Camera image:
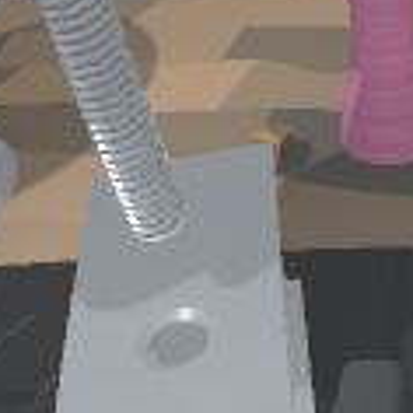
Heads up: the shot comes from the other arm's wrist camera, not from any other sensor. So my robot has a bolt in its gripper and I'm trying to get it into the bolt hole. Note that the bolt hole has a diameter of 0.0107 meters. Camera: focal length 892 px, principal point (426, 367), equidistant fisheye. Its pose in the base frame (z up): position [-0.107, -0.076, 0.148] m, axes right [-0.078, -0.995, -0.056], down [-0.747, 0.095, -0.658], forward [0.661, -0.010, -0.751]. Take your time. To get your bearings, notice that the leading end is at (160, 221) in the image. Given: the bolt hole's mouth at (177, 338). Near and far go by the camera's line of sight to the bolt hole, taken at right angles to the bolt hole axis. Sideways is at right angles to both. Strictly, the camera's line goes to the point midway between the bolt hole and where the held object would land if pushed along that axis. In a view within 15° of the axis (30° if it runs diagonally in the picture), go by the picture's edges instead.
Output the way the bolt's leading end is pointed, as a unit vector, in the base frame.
[0.08, -0.03, -1.00]
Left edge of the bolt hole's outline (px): (148, 349)
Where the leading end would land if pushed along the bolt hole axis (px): (187, 303)
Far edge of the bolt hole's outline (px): (170, 318)
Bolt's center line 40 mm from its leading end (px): (79, 13)
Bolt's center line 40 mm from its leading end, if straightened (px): (93, 0)
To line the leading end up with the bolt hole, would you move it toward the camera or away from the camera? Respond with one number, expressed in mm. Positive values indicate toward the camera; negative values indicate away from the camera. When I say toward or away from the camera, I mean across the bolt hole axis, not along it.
7
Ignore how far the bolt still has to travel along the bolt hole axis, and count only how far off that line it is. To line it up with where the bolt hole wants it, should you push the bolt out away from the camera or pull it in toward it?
Pull in
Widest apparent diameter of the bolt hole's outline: 62 px
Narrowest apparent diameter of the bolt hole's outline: 43 px
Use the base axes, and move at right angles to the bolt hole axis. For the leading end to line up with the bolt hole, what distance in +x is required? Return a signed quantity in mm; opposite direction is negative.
-8
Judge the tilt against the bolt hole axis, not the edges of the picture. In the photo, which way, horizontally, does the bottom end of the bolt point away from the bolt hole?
Right
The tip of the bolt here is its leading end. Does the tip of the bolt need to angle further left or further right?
Further left
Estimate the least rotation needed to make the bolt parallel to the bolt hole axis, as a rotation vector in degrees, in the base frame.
[2, 5, 0]
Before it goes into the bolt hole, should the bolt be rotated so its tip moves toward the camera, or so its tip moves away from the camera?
It should be rotated so its tip moves toward the camera.
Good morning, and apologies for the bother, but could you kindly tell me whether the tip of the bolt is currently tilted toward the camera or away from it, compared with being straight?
Away
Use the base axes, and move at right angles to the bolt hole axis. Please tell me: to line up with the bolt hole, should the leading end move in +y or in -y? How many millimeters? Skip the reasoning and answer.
+y, 1 mm
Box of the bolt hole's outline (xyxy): [147, 315, 207, 361]
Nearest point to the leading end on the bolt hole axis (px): (147, 255)
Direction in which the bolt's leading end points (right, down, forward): [0.08, 0.59, 0.80]
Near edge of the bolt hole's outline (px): (184, 359)
